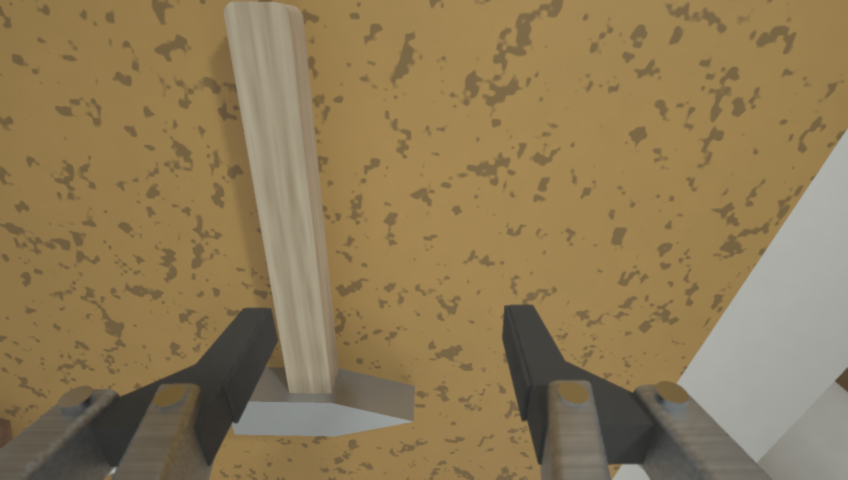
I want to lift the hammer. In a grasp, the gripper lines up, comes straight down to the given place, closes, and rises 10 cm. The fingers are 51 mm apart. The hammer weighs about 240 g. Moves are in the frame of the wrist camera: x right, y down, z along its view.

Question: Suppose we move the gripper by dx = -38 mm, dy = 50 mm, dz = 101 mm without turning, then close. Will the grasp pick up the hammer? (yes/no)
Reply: no
